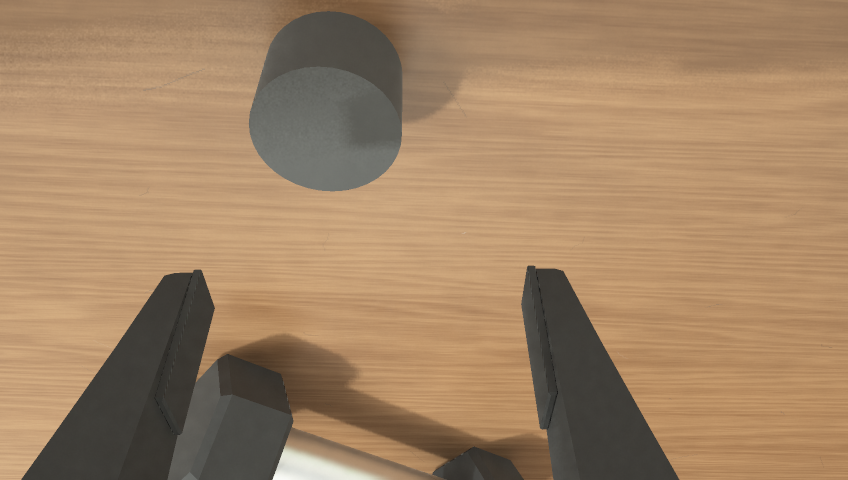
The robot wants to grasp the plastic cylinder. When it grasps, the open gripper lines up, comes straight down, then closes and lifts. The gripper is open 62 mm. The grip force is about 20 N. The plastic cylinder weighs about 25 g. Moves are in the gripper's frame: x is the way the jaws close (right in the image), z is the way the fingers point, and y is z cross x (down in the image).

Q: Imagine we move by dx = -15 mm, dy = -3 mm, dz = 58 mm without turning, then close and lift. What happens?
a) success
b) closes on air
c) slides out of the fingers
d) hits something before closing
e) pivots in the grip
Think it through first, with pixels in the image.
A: Open fingertips: (194, 107) and (439, 105)
Their height above the table: 15 mm
Way in: clear.
The fingers overlap it by 12 mm from their tips.
Width at the pads: 36 mm
Once gripped, the pads press on it head-on.
Weight: about 25 g
Center of mass: (330, 103), 0 mm horizontally from the middle of where it's gripped
The pads can hold that.
Answer: a

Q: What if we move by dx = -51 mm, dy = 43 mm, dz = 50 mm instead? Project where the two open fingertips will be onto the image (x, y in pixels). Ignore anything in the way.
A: (104, 255) and (316, 253)

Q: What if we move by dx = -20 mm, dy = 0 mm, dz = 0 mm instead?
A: (105, 289) and (421, 285)
